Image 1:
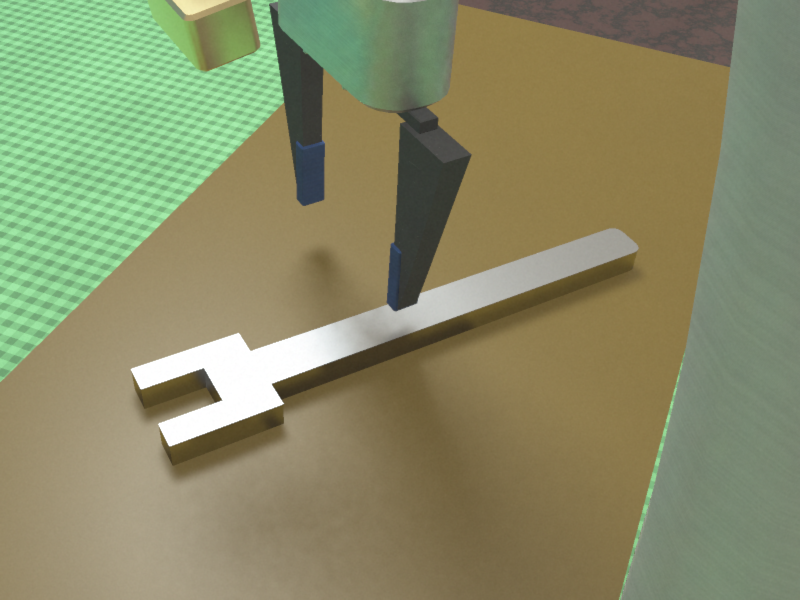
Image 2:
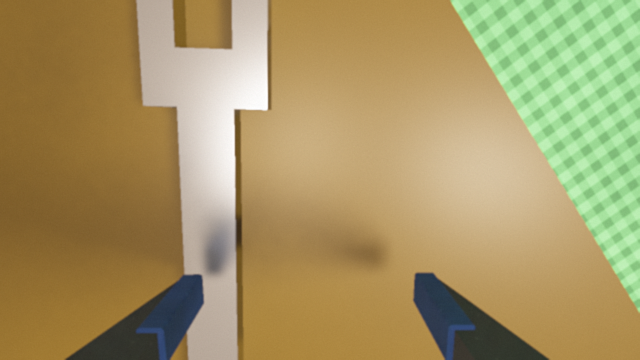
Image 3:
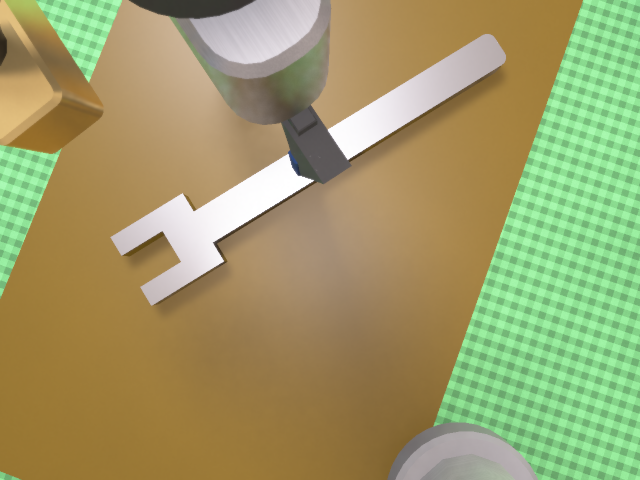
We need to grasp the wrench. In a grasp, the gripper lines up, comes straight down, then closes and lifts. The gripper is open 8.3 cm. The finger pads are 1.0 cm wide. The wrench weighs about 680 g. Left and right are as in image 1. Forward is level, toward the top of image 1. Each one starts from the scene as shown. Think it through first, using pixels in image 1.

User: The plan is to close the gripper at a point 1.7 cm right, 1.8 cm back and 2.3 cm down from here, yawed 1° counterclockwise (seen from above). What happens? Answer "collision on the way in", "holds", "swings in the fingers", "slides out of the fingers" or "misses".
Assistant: Open fingertips: (342, 261) and (432, 360)
Their height above the table: 0.3 cm
Way in: clear.
The fingers overlap it by 1.0 cm from their tips.
Width at the pads: 2.2 cm
Once gripped, the pads press on it head-on.
Weight: about 680 g
Center of mass: (394, 329), 0.7 cm horizontally from the middle of where it's gripped
The pads can hold that.
Answer: holds

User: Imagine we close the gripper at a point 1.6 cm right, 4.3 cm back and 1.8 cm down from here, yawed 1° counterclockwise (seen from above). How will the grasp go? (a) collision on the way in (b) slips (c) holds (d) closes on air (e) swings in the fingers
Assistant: Open fingertips: (338, 287) and (432, 394)
Their height above the table: 0.7 cm
Way in: clear.
The fingers overlap it by 0.6 cm from their tips.
Width at the pads: 2.2 cm
Once gripped, the pads press on it head-on.
Weight: about 680 g
Center of mass: (394, 329), 0.8 cm horizontally from the middle of where it's gripped
The pads can hold that.
Answer: c

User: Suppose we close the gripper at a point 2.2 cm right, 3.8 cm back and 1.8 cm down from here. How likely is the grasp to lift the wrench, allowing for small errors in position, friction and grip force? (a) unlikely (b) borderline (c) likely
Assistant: Open fingertips: (353, 279) and (444, 386)
Their height above the table: 0.7 cm
Way in: clear.
The fingers overlap it by 0.6 cm from their tips.
Width at the pads: 2.1 cm
Once gripped, the pads press on it head-on.
Weight: about 680 g
Center of mass: (394, 329), 0.1 cm horizontally from the middle of where it's gripped
The pads can hold that.
Answer: c

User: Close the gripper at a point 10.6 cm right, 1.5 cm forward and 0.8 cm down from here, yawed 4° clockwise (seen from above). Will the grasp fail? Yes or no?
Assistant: Open fingertips: (517, 208) and (609, 302)
Their height above the table: 1.7 cm
Way in: clear.
Between the pads: nothing. They close 0.4 cm short of it.
Answer: Yes

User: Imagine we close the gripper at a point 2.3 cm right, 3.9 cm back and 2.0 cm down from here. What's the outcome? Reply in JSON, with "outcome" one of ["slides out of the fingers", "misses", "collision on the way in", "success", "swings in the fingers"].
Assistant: Open fingertips: (354, 284) and (444, 390)
Their height above the table: 0.5 cm
Way in: clear.
The fingers overlap it by 0.8 cm from their tips.
Width at the pads: 2.1 cm
Once gripped, the pads press on it head-on.
Weight: about 680 g
Center of mass: (394, 329), 0.1 cm horizontally from the middle of where it's gripped
The pads can hold that.
Answer: {"outcome": "success"}

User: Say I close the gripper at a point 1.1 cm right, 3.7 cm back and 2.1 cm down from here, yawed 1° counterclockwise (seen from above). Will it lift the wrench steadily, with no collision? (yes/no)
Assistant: Open fingertips: (328, 282) and (420, 387)
Their height above the table: 0.5 cm
Way in: clear.
The fingers overlap it by 0.8 cm from their tips.
Width at the pads: 2.2 cm
Once gripped, the pads press on it head-on.
Weight: about 680 g
Center of mass: (394, 329), 0.9 cm horizontally from the middle of where it's gripped
The pads can hold that.
Answer: yes

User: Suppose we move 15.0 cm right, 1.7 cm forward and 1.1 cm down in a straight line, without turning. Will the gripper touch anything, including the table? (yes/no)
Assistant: Path of the gripper's tip: (353, 248) to (641, 257)
Height above the table: 2.5 cm to 1.4 cm
Nothing is in the way.
Answer: no

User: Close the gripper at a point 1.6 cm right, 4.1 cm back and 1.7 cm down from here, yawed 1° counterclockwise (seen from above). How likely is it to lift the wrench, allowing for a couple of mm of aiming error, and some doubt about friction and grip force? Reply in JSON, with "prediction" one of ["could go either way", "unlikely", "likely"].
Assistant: Open fingertips: (339, 281) and (433, 387)
Their height above the table: 0.9 cm
Way in: clear.
The fingers overlap it by 0.4 cm from their tips.
Width at the pads: 2.2 cm
Once gripped, the pads press on it head-on.
Weight: about 680 g
Center of mass: (394, 329), 0.7 cm horizontally from the middle of where it's gripped
The pads can hold that.
Answer: {"prediction": "likely"}
